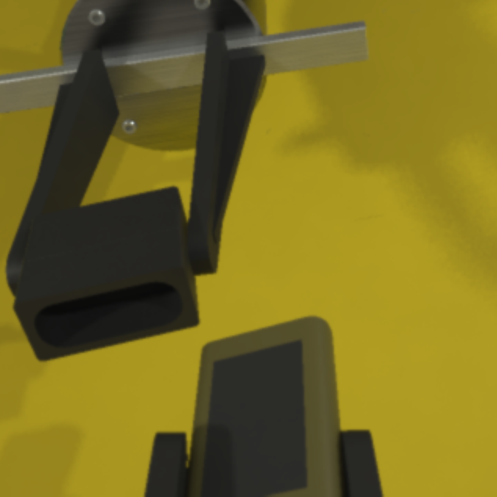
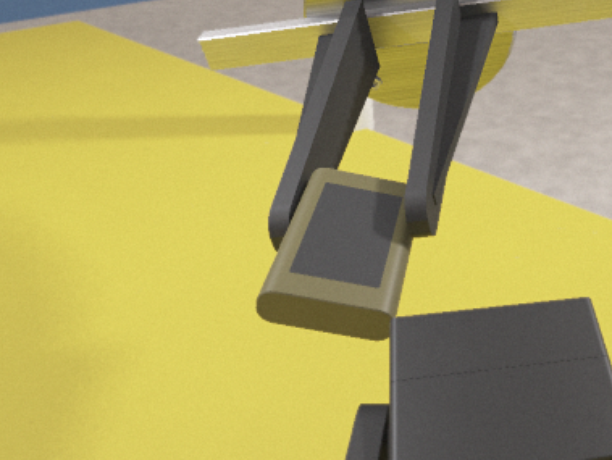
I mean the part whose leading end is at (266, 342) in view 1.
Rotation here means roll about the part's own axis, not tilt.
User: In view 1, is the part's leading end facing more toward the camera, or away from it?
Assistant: Away
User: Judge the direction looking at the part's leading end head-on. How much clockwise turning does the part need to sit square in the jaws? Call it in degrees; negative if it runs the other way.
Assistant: -21
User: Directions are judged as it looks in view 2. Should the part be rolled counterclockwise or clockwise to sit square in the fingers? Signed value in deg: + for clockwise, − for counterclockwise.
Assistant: -21
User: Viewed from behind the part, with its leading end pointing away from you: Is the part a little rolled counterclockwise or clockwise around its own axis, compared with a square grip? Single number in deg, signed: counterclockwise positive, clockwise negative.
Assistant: 21
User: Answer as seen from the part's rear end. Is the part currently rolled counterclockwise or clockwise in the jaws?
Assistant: Counterclockwise
